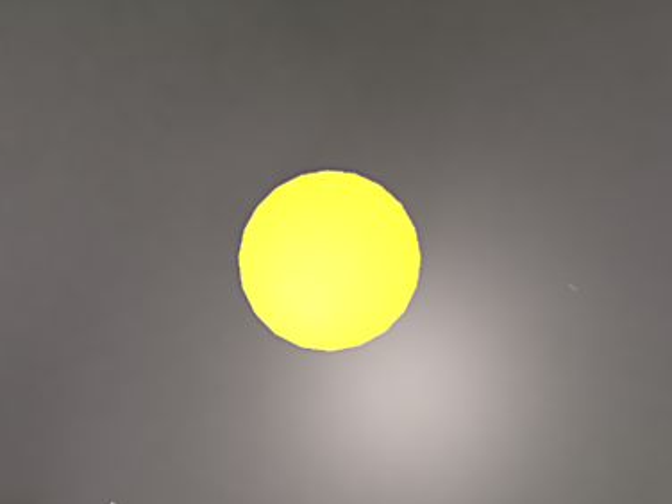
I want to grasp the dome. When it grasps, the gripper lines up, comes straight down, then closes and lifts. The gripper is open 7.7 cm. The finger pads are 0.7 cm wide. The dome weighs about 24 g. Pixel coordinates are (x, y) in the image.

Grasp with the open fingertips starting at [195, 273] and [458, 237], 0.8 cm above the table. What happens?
It's held firmly, and lifts cleanly.
